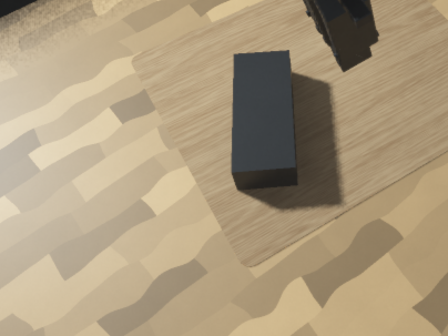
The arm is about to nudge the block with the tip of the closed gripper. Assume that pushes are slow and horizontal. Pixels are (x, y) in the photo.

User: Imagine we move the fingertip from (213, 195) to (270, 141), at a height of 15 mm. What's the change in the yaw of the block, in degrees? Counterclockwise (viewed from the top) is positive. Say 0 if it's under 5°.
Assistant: 21
